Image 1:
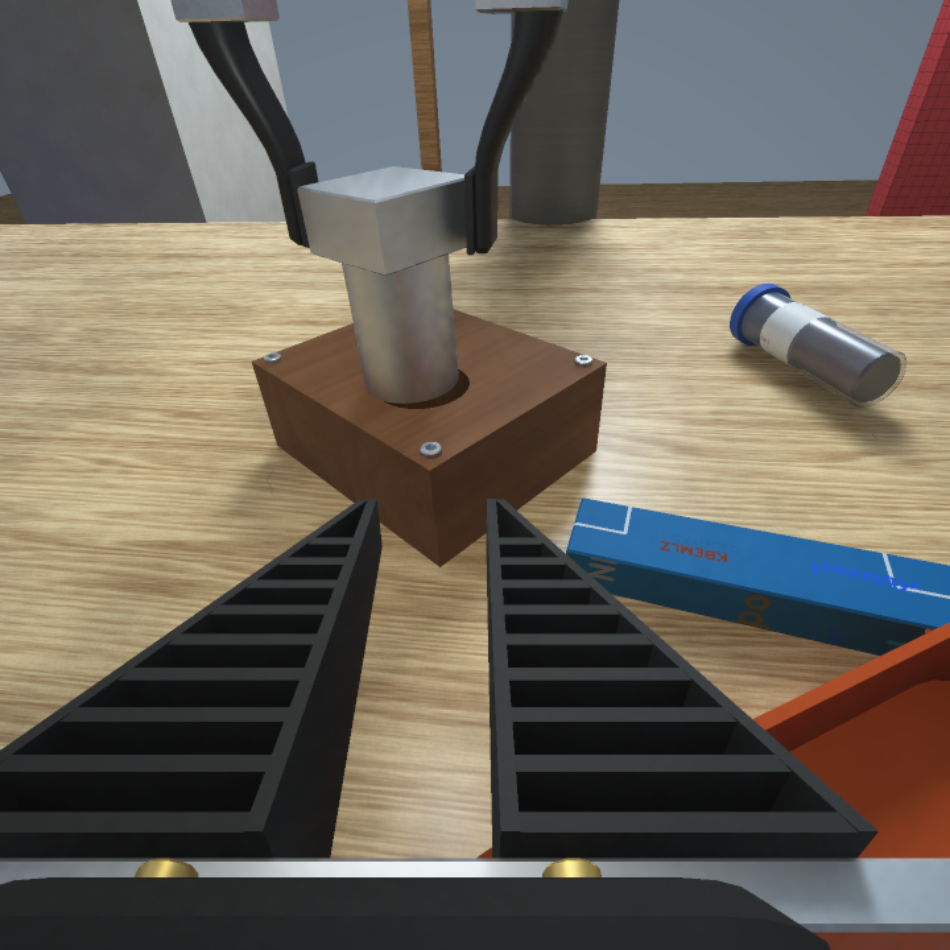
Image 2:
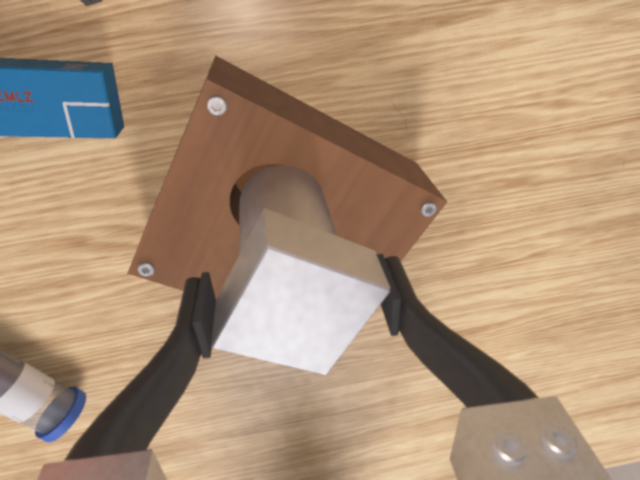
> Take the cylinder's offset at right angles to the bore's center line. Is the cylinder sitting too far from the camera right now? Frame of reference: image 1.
Yes
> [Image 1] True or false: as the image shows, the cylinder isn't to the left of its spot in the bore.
False
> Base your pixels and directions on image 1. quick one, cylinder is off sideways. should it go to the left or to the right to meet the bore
to the right
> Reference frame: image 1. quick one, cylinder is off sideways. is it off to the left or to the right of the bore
to the left
